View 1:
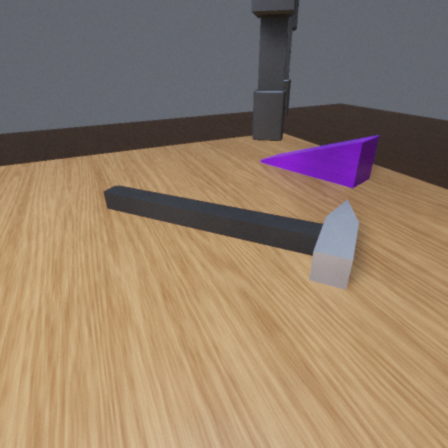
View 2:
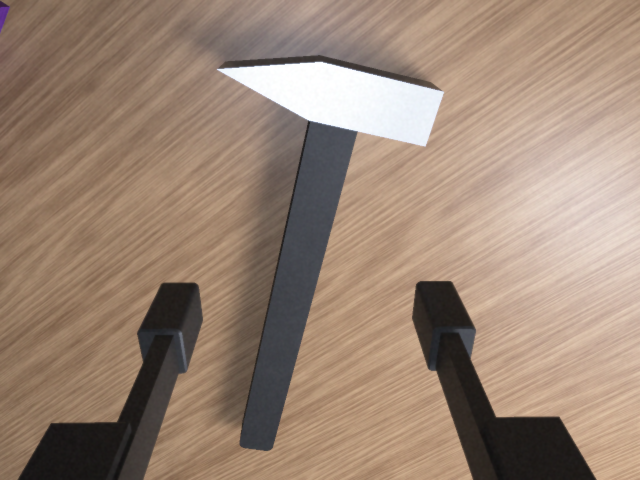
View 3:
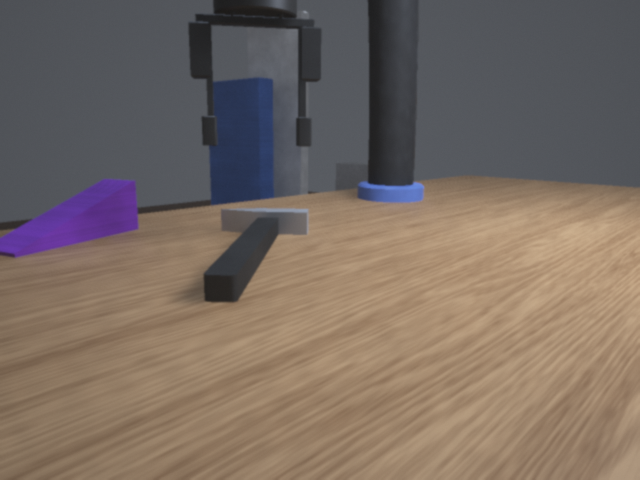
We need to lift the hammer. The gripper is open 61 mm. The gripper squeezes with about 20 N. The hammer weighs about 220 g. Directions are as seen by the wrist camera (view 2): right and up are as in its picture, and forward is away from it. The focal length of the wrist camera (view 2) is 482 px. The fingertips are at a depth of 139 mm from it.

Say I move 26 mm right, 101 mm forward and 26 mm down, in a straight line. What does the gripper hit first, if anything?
The hammer

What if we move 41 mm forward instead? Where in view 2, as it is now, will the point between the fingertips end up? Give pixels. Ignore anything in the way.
[310, 287]

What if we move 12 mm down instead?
[308, 343]

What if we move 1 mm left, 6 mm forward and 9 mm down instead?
[305, 328]

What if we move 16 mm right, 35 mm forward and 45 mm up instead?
[356, 165]
